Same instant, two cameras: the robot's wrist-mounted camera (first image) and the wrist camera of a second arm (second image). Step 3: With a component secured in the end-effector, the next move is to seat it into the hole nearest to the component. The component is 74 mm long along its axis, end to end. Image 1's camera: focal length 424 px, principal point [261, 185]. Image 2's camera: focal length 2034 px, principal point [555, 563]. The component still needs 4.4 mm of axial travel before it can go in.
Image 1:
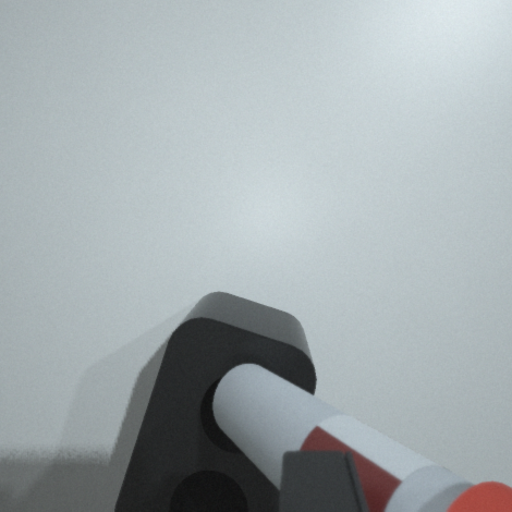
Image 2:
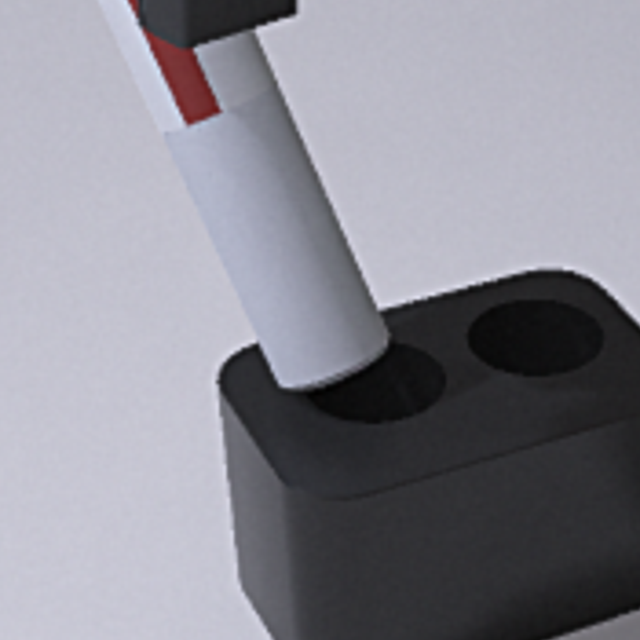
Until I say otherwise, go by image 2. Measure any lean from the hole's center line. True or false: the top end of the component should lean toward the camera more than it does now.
True
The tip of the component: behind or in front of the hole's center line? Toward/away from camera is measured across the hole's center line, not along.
In front
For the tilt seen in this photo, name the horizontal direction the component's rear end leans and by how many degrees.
Left, 20.4°
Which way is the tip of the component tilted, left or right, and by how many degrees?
Right, 20.4 degrees
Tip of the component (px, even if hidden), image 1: [243, 398]
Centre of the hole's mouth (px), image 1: [239, 412]
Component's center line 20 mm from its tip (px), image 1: [285, 430]
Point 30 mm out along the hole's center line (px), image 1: [226, 493]
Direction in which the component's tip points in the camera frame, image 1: [-0.44, 0.14, 0.89]
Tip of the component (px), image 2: [336, 365]
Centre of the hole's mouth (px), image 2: [375, 381]
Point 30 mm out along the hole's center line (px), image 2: [365, 184]
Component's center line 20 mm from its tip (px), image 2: [273, 226]
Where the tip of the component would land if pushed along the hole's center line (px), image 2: [338, 392]
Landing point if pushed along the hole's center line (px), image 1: [244, 390]
